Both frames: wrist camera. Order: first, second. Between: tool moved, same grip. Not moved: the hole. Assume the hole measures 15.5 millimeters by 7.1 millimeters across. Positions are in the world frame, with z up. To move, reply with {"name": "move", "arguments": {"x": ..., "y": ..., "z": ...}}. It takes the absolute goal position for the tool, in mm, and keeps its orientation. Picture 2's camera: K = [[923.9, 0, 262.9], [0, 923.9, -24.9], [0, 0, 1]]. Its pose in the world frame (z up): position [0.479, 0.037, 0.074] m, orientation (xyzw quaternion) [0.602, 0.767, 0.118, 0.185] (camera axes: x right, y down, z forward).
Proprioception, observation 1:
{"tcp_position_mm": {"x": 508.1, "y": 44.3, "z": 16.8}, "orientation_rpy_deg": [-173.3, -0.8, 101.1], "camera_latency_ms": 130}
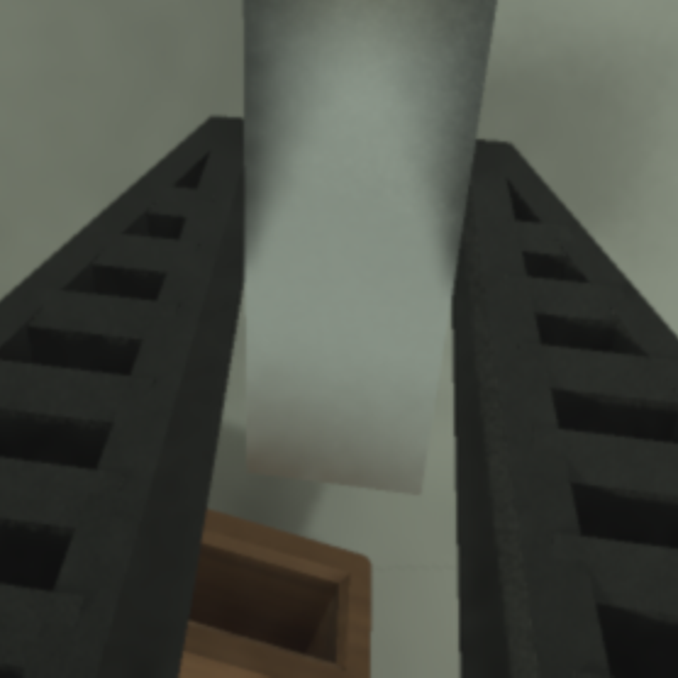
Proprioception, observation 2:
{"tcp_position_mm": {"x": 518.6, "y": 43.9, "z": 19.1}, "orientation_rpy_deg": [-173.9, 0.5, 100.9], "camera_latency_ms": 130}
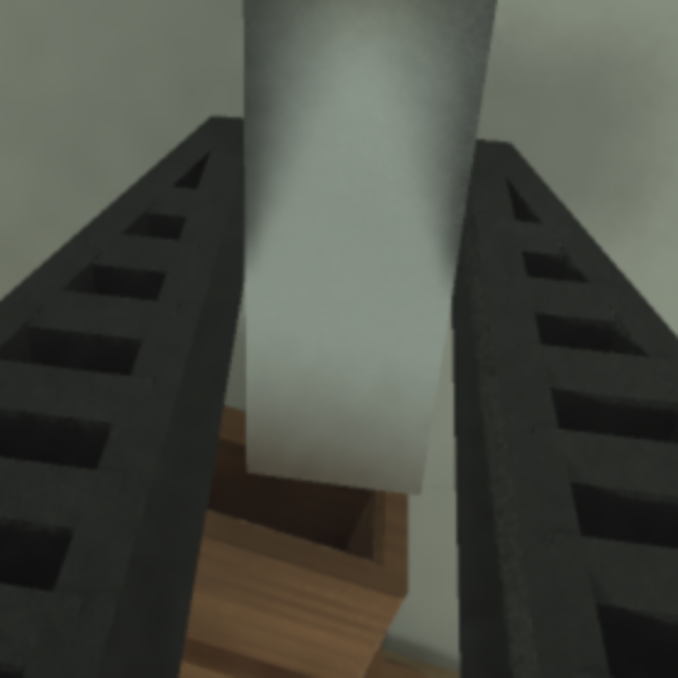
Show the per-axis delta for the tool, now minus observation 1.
{"x": 10.5, "y": -0.4, "z": 2.3}
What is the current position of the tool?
{"x": 518.6, "y": 43.9, "z": 19.1}
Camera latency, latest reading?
130 ms
